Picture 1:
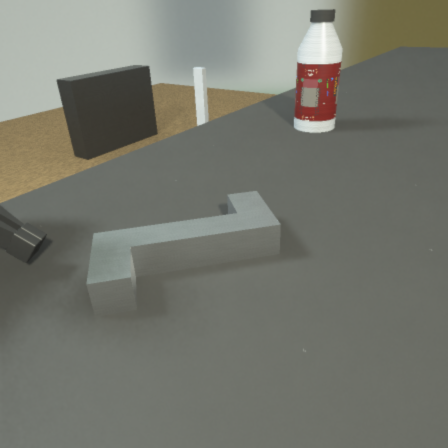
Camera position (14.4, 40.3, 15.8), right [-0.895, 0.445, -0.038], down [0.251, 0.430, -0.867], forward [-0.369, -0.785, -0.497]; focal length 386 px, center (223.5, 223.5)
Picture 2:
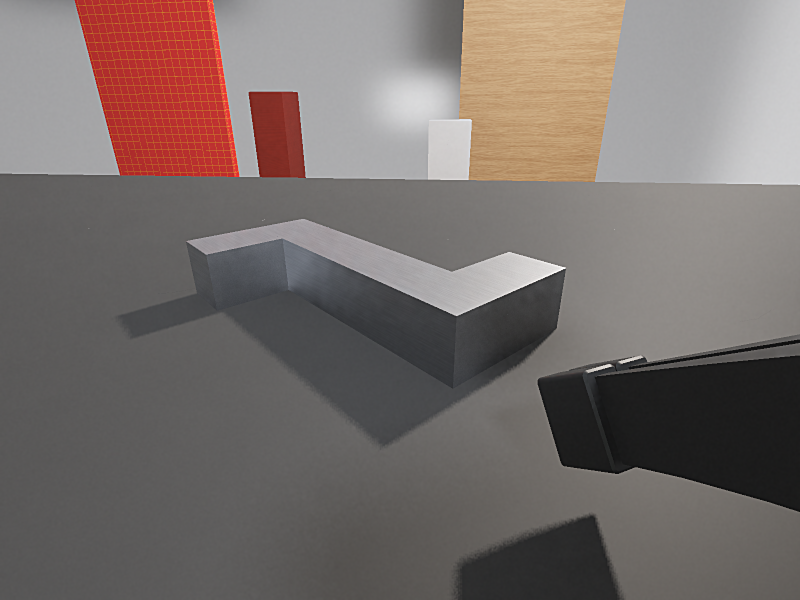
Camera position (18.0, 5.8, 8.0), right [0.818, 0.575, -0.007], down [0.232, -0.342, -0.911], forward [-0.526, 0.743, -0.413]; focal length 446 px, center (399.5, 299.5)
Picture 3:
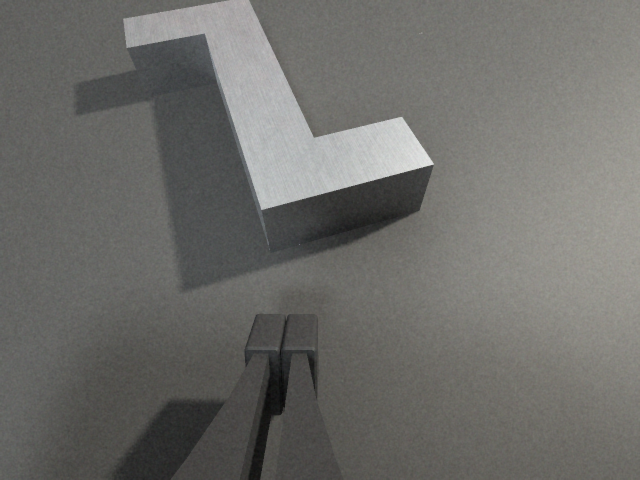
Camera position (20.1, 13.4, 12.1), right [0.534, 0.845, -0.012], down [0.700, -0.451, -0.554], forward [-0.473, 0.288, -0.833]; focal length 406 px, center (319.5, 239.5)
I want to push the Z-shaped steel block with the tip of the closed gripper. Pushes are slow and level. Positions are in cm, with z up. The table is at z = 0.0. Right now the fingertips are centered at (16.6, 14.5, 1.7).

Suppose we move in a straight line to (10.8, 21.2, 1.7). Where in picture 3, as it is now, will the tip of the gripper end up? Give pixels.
(366, 125)

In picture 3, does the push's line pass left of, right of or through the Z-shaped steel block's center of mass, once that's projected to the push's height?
Right of it

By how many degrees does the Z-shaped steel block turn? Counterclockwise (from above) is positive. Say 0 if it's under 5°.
22
